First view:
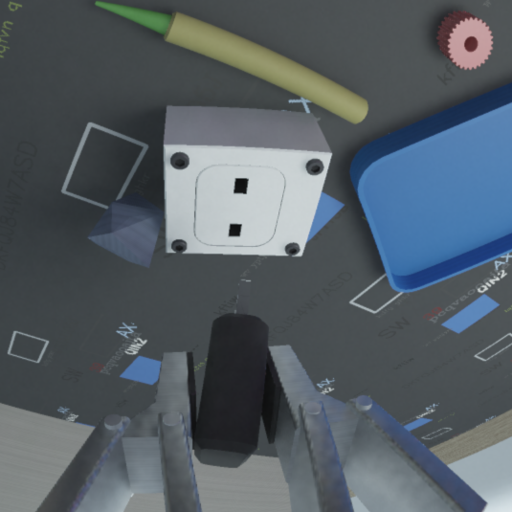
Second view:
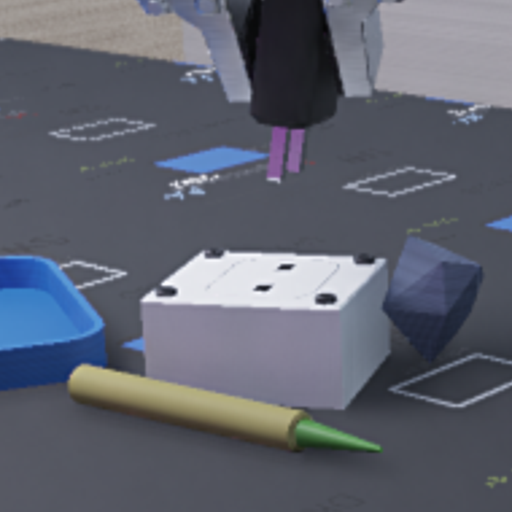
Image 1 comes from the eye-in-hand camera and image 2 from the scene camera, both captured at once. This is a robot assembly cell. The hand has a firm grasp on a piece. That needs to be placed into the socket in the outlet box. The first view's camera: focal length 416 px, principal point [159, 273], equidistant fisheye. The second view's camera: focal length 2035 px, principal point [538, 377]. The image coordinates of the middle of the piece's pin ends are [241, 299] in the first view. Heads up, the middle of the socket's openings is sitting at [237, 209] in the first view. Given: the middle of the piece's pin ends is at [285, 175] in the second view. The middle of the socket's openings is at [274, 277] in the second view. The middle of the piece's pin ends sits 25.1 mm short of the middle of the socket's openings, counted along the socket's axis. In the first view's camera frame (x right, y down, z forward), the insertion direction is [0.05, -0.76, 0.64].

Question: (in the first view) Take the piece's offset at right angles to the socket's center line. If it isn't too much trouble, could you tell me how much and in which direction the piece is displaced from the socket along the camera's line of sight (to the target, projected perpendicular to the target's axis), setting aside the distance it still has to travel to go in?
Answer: 23 mm away from the camera
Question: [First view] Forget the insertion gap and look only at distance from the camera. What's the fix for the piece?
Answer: Move it toward the camera.
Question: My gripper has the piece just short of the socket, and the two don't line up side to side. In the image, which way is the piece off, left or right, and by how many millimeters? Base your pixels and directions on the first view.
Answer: Left, 2 mm
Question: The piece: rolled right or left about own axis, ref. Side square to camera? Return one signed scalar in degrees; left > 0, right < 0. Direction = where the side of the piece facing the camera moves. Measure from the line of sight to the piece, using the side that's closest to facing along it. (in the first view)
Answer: -2
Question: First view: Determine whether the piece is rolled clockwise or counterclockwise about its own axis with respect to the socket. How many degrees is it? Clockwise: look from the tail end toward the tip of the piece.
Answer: 2° counterclockwise
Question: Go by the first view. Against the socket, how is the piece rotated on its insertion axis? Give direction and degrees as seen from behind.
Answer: Anticlockwise 2°
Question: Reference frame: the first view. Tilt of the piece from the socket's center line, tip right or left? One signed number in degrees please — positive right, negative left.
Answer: 9
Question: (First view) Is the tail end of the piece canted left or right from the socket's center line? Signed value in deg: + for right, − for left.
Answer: -9
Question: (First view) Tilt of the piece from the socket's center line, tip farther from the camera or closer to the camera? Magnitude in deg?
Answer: 6° closer
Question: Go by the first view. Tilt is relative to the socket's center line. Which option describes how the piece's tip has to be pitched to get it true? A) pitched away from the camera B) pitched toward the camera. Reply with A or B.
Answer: A
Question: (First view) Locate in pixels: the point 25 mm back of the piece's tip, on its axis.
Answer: [235, 361]
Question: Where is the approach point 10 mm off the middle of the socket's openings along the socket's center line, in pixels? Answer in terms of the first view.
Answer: [240, 227]
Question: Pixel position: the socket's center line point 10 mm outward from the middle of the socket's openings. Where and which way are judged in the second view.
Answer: [272, 244]
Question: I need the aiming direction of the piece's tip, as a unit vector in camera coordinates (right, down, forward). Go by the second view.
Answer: [-0.15, 0.96, 0.22]
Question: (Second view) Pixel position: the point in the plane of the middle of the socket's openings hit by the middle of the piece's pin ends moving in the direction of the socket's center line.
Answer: [289, 257]
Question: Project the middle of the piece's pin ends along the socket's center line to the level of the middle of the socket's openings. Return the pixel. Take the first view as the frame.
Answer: [237, 250]
